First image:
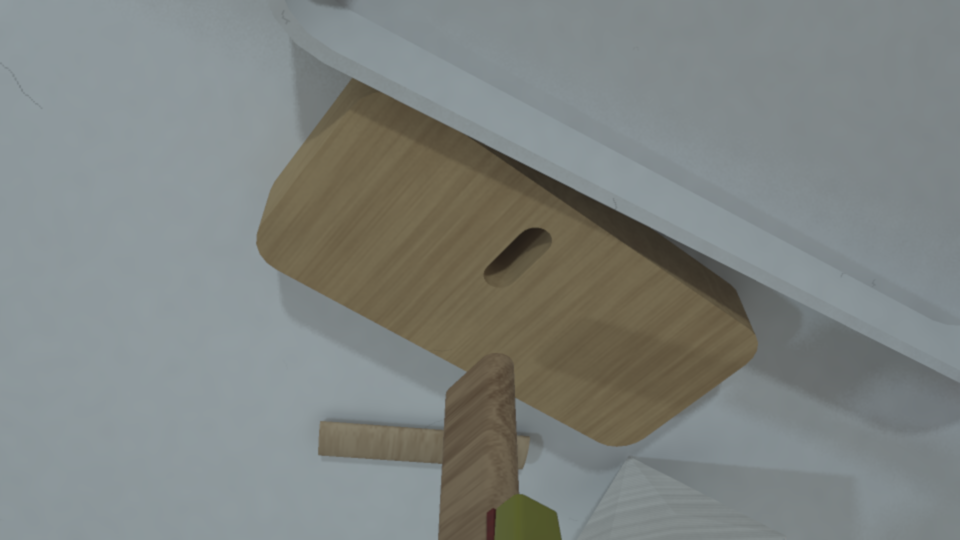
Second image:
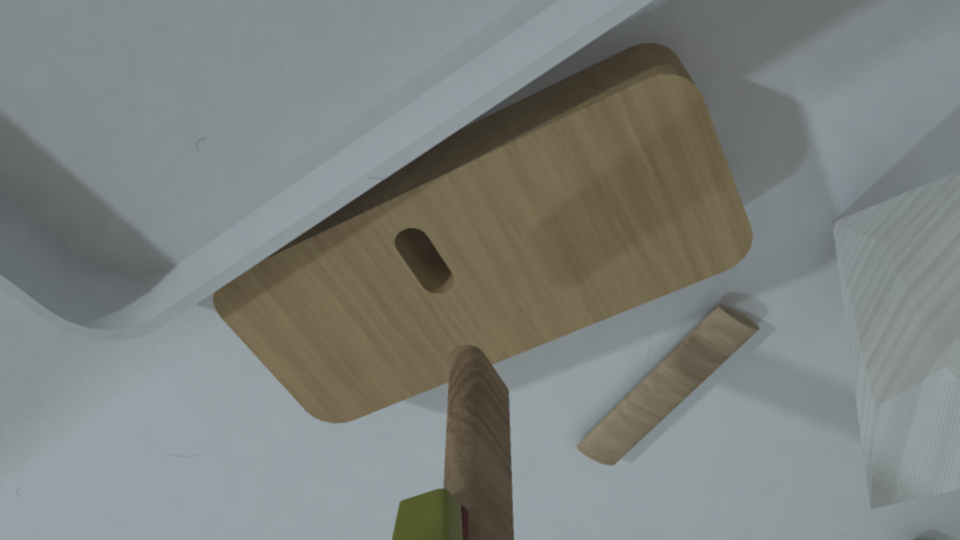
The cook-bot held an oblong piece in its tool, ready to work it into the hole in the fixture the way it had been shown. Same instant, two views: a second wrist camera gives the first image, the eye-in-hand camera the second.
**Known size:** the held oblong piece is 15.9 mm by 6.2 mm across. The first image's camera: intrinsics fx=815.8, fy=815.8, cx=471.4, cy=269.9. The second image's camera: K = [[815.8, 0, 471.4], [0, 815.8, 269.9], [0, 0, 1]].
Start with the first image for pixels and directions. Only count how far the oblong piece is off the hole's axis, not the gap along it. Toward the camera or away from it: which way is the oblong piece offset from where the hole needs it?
Away
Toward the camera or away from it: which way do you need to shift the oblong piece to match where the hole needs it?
Toward
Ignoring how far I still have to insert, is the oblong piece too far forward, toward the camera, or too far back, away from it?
It's too far back.
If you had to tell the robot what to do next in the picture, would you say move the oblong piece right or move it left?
I'd say move it right.
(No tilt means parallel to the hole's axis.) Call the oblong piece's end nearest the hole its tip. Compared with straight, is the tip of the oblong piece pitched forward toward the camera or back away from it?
The tip is pitched back away from the camera.
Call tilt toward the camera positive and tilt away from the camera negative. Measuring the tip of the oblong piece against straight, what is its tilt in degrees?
-1.9°
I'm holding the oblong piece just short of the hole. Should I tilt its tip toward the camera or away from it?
Toward the camera.
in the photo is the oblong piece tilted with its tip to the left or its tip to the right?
right
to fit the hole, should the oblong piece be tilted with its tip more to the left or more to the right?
left
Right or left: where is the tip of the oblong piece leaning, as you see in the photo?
right
